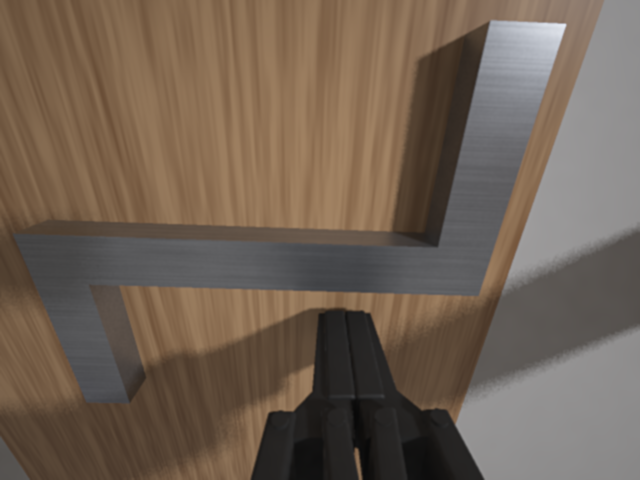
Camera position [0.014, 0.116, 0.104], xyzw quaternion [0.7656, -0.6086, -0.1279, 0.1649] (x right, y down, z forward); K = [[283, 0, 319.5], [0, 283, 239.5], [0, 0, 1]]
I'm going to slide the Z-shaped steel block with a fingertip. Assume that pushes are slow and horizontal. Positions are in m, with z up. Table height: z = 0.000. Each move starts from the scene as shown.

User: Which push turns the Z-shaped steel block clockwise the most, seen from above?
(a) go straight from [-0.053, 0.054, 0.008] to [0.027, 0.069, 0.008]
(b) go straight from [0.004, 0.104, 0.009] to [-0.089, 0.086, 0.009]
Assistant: (b)

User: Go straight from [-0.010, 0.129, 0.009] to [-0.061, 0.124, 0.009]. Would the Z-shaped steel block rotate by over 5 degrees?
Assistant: No

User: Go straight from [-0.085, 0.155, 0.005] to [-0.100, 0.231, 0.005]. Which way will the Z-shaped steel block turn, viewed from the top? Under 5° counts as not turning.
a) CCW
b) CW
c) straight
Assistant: b

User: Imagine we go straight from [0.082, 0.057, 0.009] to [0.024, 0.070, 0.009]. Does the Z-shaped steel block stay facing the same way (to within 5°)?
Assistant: No

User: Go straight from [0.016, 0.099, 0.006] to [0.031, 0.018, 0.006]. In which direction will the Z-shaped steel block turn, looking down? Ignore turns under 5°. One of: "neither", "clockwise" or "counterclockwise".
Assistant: clockwise
